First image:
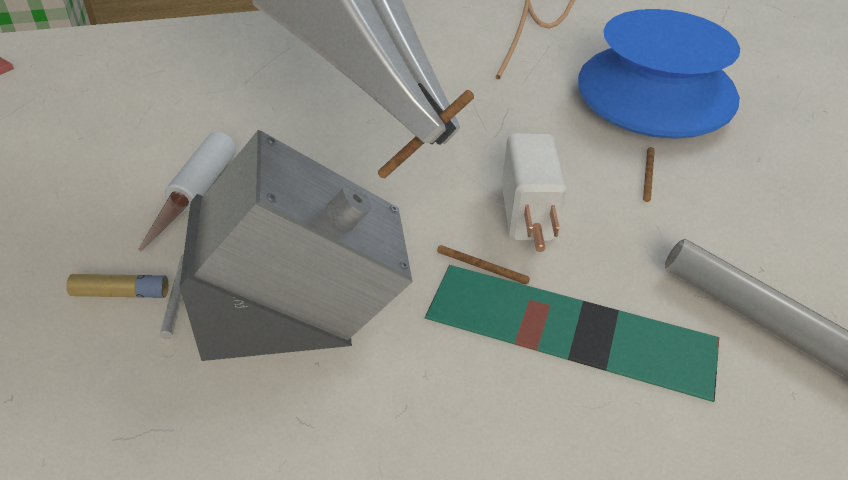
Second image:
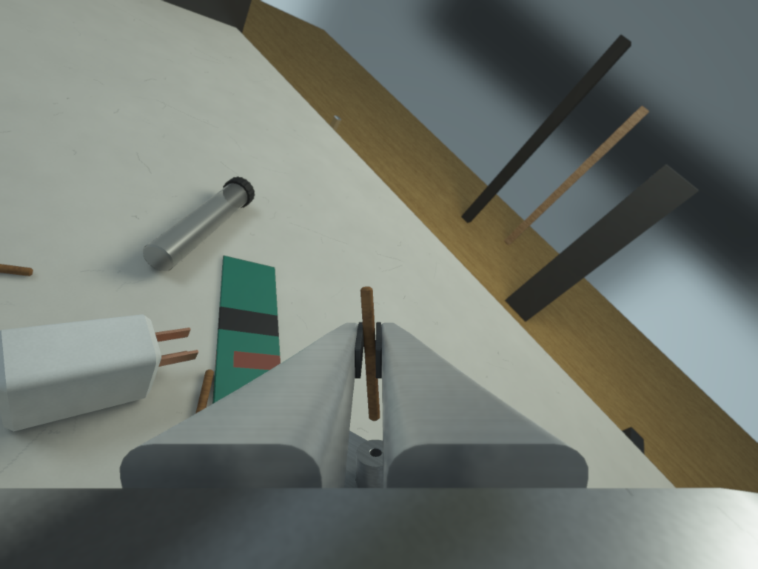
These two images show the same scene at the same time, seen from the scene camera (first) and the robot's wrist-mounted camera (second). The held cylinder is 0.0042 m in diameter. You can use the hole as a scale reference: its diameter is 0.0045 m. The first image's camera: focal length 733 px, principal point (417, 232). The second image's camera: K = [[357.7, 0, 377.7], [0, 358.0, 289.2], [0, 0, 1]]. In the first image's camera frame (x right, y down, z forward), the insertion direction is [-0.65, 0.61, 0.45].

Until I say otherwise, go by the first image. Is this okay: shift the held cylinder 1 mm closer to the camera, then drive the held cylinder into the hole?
No. Swing the held cylinder's tail end 3 degrees left and 3 degrees closer to the camera, pivoting on its leading end. Then make that move, and guide it straight in.
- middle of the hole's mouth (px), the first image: (357, 198)
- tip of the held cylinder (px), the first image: (380, 175)
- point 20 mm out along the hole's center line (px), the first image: (389, 165)
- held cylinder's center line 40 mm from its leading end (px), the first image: (454, 108)
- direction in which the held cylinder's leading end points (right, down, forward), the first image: [-0.71, 0.59, 0.38]
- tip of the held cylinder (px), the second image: (374, 419)
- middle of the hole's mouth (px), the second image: (375, 452)
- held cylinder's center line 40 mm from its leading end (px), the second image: (367, 311)
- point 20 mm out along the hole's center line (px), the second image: (377, 404)
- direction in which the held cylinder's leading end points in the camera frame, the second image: [0.05, 0.97, 0.22]
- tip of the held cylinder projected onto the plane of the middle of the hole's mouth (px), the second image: (373, 452)
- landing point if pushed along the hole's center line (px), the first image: (358, 198)
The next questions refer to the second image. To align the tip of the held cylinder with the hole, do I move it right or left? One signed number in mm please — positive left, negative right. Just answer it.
-1
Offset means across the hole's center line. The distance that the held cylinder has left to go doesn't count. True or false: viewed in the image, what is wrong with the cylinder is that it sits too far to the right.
False
